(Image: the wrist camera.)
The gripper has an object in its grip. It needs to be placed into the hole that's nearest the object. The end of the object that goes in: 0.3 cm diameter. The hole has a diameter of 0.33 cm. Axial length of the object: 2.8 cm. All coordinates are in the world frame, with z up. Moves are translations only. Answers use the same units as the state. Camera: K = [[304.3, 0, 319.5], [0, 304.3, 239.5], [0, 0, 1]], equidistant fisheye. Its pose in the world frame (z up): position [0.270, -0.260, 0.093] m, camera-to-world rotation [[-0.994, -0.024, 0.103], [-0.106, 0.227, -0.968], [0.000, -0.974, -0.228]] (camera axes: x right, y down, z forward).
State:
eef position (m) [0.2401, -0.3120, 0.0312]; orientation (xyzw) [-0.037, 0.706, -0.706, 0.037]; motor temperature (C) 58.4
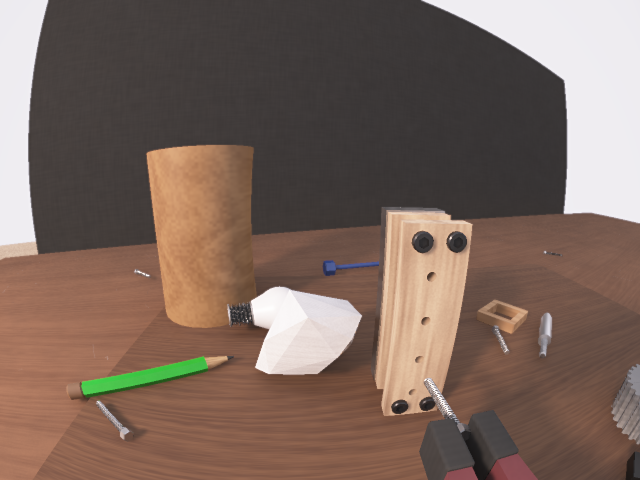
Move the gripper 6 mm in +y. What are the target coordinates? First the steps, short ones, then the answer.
Now at [0.2401, -0.3120, 0.0312]
Move by [0.0000, 0.0060, 0.0000]
x: 0.2401 + 0.0000 = 0.2401
y: -0.3120 + 0.0060 = -0.3060
z: 0.0312 + 0.0000 = 0.0312
=> [0.2401, -0.3060, 0.0312]
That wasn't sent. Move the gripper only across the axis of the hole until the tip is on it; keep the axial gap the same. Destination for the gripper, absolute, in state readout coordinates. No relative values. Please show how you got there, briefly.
Now at [0.2401, -0.3120, 0.0312]
Move by [-0.0013, -0.0001, -0.0011]
x: 0.2401 - 0.0013 = 0.2388
y: -0.3120 - 0.0001 = -0.3121
z: 0.0312 - 0.0011 = 0.0301
=> [0.2388, -0.3121, 0.0301]
